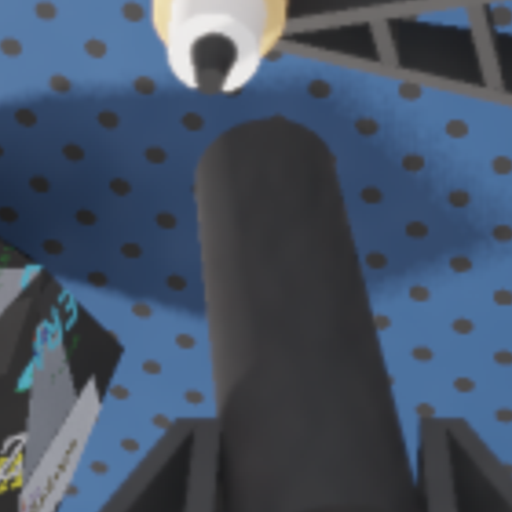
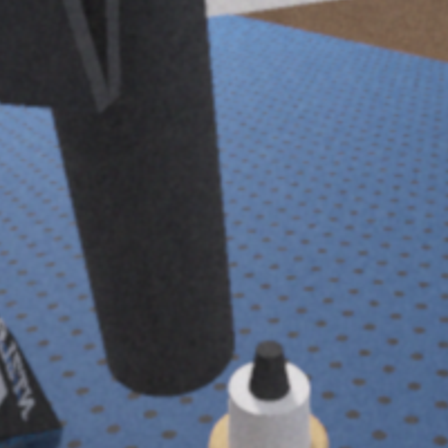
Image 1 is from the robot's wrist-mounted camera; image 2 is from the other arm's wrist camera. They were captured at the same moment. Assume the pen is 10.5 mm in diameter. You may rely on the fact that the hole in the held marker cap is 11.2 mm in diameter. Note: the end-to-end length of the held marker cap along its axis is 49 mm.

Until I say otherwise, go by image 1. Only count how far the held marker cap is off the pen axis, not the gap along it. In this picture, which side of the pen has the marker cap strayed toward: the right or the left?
It has strayed toward the right.

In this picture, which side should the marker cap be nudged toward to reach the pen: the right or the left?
It should be nudged toward the left.

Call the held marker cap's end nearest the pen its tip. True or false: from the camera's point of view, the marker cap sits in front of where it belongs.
False

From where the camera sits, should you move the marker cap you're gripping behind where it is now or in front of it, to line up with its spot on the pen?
In front

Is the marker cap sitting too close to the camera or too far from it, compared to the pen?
Too far

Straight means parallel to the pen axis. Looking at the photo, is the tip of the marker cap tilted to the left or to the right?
To the left.
